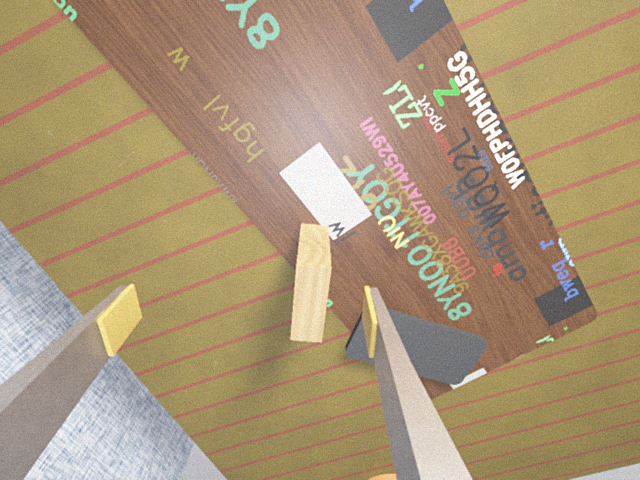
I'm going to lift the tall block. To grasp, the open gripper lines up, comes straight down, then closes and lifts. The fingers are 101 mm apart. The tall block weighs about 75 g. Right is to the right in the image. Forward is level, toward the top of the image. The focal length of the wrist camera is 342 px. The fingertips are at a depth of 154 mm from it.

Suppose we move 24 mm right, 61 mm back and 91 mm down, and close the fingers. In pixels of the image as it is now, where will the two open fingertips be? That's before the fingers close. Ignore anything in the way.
(243, 297) and (375, 298)

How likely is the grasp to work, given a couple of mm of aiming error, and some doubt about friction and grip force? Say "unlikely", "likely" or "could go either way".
likely

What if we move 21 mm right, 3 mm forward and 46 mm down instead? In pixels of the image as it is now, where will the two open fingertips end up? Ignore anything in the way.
(212, 248) and (389, 250)

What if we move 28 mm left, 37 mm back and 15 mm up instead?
(78, 387) and (300, 388)

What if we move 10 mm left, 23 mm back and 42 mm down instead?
(164, 291) and (335, 293)

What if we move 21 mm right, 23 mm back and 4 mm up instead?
(191, 347) and (406, 348)

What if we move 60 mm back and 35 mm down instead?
(187, 348) and (351, 349)

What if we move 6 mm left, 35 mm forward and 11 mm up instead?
(87, 241) and (354, 243)

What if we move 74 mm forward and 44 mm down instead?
(148, 117) and (360, 119)

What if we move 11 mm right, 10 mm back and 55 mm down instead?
(204, 261) and (370, 262)
